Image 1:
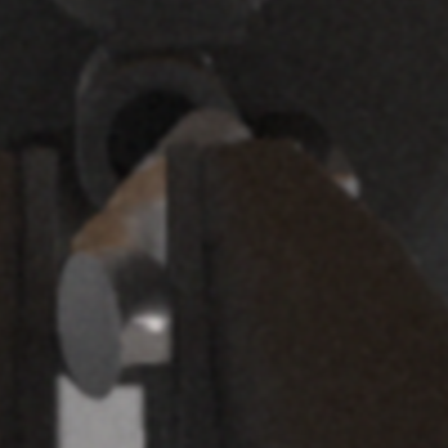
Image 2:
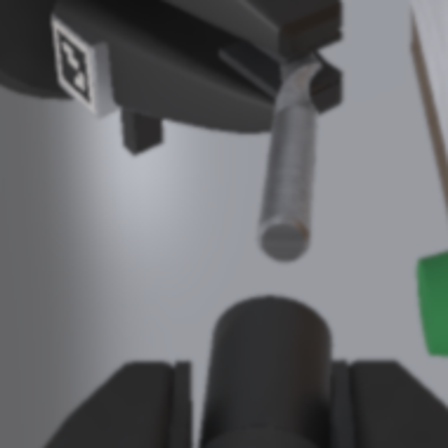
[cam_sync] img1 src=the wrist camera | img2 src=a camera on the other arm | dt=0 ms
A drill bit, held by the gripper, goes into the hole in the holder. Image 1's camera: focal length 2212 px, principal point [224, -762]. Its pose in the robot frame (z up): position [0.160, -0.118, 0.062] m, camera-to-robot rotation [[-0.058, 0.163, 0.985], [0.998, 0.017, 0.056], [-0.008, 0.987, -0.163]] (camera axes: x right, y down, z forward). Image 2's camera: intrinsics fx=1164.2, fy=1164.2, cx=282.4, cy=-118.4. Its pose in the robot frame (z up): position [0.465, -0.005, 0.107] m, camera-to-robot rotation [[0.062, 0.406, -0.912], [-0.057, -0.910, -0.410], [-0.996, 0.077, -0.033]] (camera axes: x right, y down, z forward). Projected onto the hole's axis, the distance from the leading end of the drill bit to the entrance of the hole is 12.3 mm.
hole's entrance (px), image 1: [160, 146]
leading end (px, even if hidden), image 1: [211, 154]
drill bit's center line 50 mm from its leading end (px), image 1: [138, 258]
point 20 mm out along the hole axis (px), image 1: [168, 179]
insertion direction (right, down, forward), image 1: [-0.06, 0.27, 0.96]
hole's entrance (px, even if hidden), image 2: [272, 338]
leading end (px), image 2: [282, 242]
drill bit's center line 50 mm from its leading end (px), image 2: [300, 71]
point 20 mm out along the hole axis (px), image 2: [280, 224]
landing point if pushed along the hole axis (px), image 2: [278, 314]
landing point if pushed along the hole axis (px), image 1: [204, 135]
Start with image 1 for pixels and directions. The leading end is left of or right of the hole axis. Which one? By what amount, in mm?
right, 3.8 mm
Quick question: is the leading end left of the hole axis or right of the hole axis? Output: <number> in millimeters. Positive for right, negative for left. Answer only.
3.8
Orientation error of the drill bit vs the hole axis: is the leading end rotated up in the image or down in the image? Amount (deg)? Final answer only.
0°
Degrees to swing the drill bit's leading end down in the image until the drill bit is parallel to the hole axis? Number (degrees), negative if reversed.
0
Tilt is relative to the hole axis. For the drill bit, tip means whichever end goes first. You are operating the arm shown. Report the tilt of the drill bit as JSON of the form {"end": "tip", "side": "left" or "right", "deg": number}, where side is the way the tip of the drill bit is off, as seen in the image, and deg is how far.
{"end": "tip", "side": "right", "deg": 8}
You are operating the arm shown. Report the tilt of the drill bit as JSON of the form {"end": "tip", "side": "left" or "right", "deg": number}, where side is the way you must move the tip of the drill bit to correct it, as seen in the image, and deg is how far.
{"end": "tip", "side": "left", "deg": 8}
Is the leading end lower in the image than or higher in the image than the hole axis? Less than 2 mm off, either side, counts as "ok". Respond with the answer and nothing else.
ok
